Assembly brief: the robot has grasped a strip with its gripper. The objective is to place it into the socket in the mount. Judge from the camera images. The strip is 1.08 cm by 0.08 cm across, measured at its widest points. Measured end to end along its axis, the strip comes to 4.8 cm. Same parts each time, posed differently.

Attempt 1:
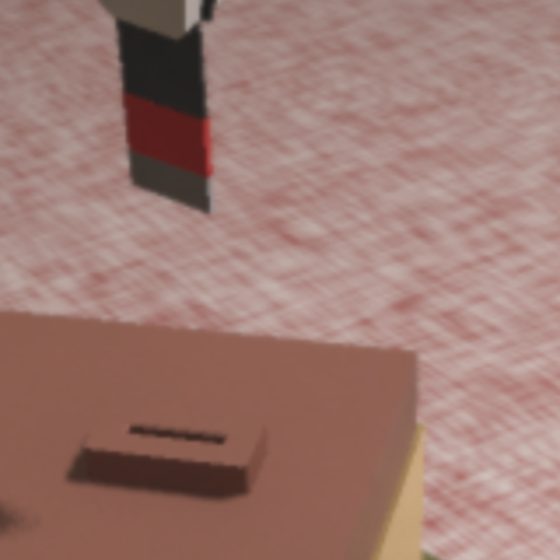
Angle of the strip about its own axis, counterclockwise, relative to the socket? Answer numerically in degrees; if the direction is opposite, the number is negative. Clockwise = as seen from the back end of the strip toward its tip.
-24.9

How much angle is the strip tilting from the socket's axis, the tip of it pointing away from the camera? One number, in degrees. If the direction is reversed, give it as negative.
0.0

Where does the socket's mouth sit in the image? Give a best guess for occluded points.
[175, 433]

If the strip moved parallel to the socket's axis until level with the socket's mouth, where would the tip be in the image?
[193, 434]

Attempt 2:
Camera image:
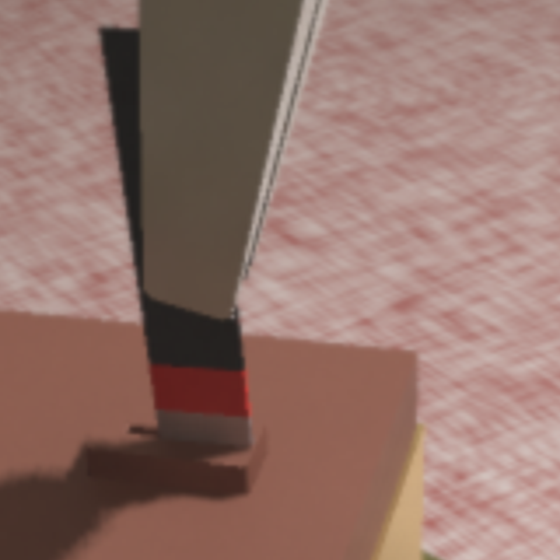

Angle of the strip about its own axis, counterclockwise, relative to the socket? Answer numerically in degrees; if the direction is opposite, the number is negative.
0.0

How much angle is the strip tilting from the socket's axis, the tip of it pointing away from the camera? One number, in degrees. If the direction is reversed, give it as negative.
1.3

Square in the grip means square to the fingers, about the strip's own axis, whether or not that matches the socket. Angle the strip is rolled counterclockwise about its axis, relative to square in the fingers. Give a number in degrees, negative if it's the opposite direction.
0.8

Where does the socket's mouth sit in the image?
[175, 433]

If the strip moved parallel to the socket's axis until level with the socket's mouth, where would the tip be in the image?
[206, 442]
